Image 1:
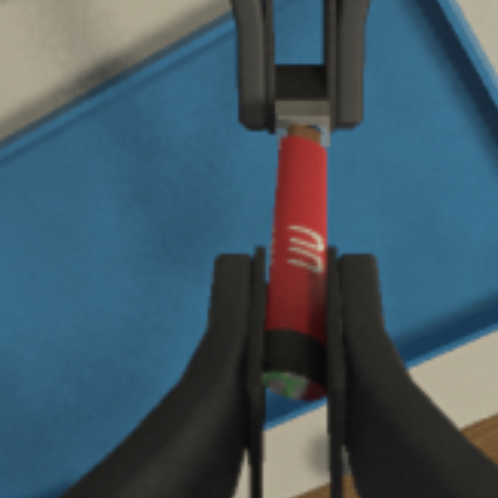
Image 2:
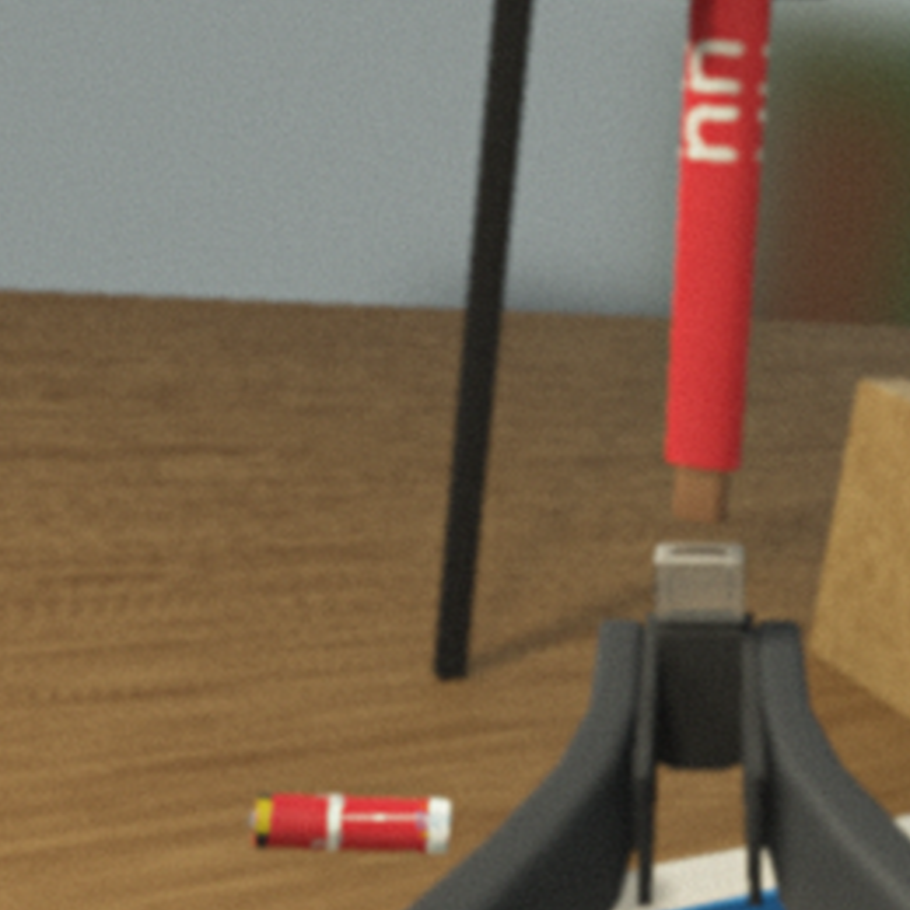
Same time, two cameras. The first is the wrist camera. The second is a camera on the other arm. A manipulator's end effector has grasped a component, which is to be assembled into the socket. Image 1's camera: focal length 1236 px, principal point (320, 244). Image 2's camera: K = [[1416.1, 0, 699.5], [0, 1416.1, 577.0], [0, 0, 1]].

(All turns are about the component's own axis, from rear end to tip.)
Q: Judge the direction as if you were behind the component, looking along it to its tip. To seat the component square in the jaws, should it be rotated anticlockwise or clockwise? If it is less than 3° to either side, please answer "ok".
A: Anticlockwise

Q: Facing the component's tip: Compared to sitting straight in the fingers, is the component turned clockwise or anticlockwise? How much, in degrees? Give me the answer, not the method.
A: 19.6° anticlockwise

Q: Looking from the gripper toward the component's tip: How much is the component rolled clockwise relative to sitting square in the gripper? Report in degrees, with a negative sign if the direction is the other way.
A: 19.6
